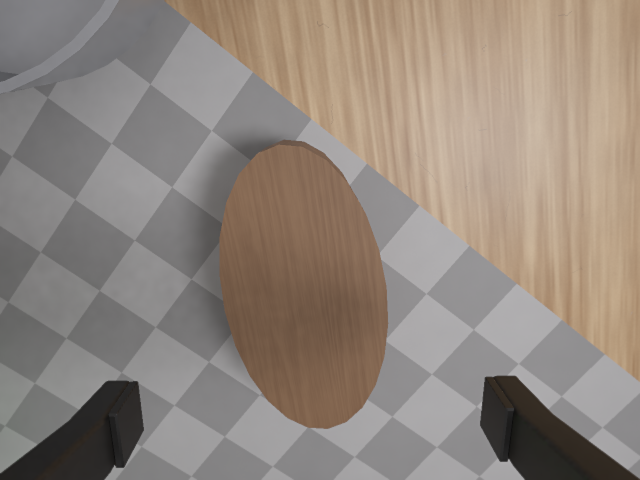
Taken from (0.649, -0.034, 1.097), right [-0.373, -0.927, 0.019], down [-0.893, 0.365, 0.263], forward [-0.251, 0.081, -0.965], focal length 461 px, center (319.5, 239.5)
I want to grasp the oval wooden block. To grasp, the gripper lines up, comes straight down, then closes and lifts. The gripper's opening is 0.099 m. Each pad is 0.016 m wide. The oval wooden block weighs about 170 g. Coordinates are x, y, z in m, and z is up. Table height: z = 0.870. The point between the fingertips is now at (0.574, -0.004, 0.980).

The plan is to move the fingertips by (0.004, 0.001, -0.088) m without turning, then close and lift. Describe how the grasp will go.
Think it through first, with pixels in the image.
Open fingertips: (201, 285) and (411, 283)
Their height above the table: 0.022 m
Way in: clear.
The fingers overlap it by 0.016 m from their tips.
Width at the pads: 0.072 m
Once gripped, the pads press on it about 5° from head-on.
Weight: about 170 g
Center of mass: (305, 283), 0.001 m horizontally from the middle of where it's gripped
The pads can hold that.
Answer: It's held firmly, and lifts cleanly.

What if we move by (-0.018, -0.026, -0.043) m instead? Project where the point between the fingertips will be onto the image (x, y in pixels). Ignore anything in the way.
(392, 351)

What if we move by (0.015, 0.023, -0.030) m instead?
(234, 338)

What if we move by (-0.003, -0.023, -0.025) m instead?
(378, 343)

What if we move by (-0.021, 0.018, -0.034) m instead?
(290, 409)
